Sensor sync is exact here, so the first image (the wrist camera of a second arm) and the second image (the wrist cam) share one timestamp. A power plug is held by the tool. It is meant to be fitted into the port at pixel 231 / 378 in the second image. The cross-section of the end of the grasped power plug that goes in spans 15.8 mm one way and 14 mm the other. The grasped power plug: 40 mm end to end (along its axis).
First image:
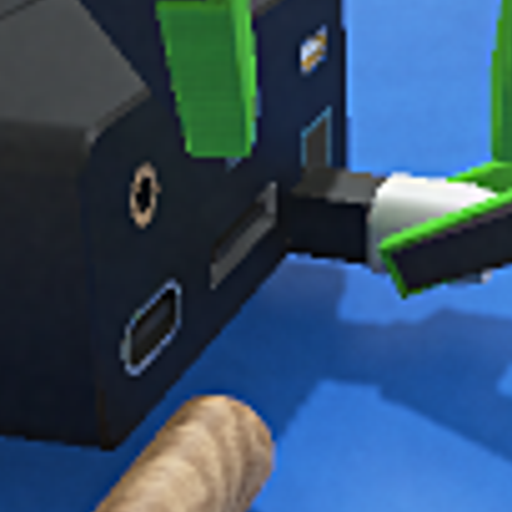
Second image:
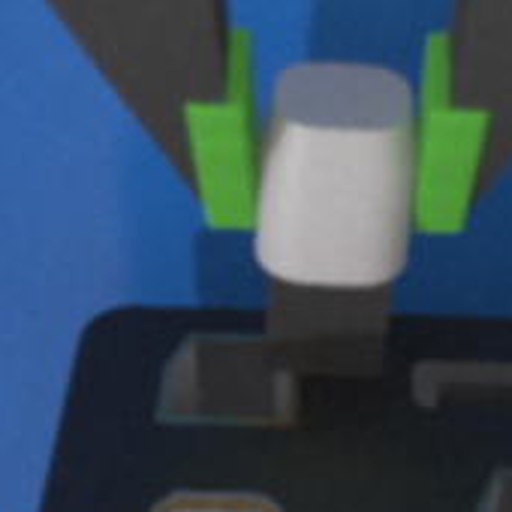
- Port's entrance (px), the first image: [317, 157]
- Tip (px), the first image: [301, 211]
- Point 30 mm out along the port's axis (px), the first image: [456, 169]
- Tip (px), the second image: [323, 340]
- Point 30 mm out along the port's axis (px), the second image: [228, 206]
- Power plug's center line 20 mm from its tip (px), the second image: [332, 227]
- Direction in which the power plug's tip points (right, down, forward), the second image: [-0.09, 0.81, 0.58]
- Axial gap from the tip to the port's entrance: 0.0006 m
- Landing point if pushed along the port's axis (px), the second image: [323, 343]
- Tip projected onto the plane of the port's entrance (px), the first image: [298, 211]
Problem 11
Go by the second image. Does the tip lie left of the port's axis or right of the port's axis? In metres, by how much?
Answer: 0.0126 m right
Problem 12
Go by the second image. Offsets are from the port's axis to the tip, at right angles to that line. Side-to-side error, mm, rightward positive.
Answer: 12.6 mm
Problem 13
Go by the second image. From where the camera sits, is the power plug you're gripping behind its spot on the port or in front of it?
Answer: Behind
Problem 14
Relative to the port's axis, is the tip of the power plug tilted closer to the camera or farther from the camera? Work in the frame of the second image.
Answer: Closer
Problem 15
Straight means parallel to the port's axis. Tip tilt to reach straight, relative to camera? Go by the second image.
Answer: 2.4° away from the camera.
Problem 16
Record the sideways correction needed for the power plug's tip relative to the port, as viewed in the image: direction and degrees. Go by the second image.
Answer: Right, 1.7°
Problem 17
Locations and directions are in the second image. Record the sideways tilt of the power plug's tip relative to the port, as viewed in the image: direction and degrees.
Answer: Left, 1.7°
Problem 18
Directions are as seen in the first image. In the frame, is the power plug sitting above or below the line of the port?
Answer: Below
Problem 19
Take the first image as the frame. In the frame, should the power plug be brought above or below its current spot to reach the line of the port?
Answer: Above
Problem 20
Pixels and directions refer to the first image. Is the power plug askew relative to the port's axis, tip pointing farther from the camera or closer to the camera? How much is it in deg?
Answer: 0.6° farther
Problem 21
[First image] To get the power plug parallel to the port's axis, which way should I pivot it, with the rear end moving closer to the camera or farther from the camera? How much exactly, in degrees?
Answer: 0.6° farther
